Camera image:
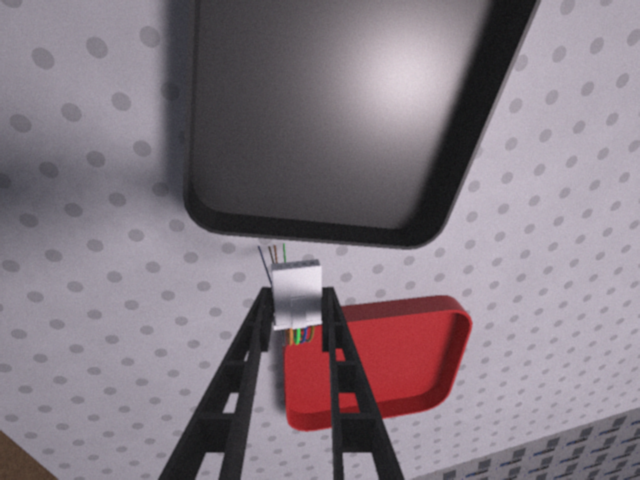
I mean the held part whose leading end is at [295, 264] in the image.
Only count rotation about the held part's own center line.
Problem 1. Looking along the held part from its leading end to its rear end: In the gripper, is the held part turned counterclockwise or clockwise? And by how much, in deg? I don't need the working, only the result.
counterclockwise, 11 deg
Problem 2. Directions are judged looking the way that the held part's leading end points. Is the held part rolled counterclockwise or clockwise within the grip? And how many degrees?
clockwise, 11 deg
